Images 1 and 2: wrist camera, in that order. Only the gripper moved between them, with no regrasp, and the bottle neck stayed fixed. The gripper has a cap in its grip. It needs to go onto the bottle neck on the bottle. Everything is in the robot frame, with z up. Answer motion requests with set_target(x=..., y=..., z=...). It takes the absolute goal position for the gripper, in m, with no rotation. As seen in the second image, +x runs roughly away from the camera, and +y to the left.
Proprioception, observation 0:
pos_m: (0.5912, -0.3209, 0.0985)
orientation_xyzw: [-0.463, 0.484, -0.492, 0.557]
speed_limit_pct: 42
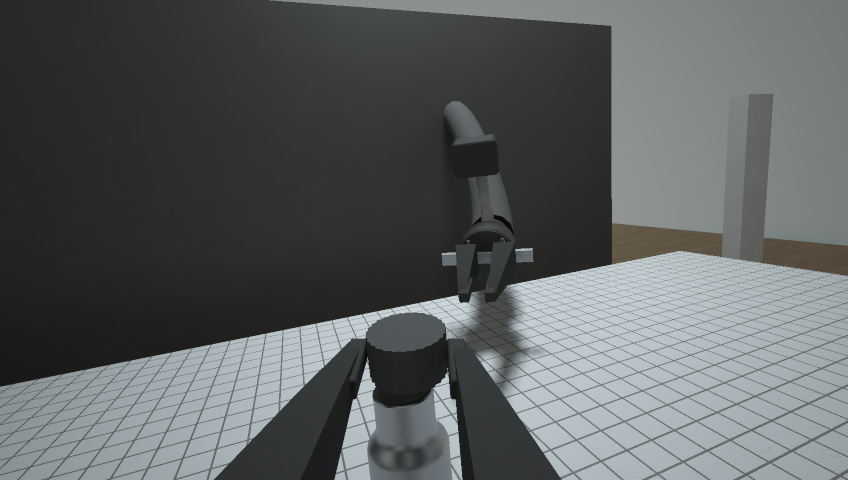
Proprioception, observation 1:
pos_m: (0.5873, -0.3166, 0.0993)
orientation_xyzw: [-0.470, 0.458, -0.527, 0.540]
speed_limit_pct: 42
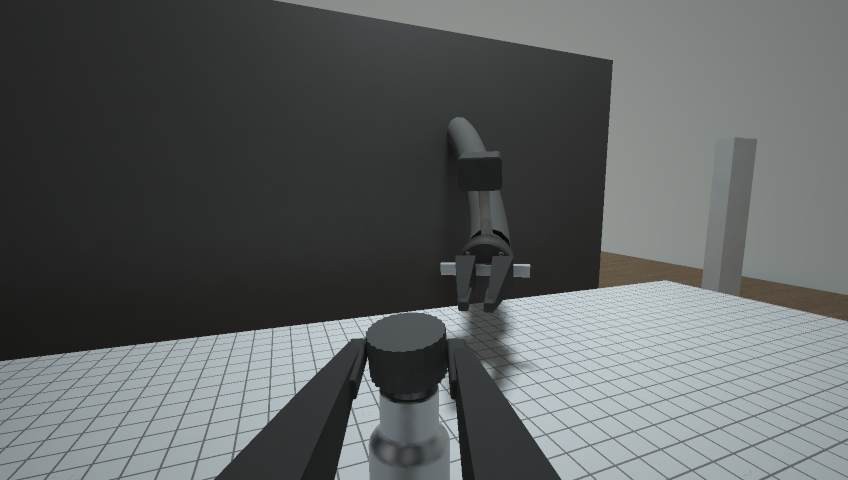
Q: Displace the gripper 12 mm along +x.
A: set_target(x=0.5993, y=-0.3166, z=0.0993)
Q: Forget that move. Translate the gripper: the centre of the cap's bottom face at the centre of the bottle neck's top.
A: set_target(x=0.5893, y=-0.3164, z=0.0897)
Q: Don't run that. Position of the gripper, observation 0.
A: (0.5912, -0.3209, 0.0985)
